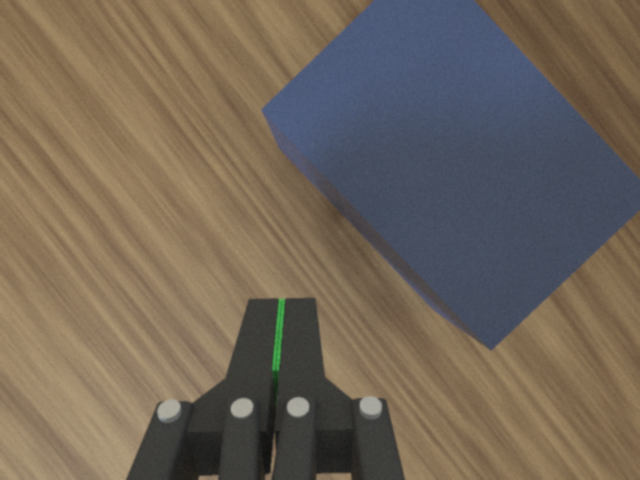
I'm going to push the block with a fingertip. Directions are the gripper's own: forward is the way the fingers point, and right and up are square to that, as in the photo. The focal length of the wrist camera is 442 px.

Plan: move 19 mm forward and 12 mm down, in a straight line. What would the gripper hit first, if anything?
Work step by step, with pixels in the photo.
Path of the gripper's tip: (283, 319) to (288, 305)
Height above the table: 55 mm to 33 mm
Nothing is in the way.
Answer: Nothing
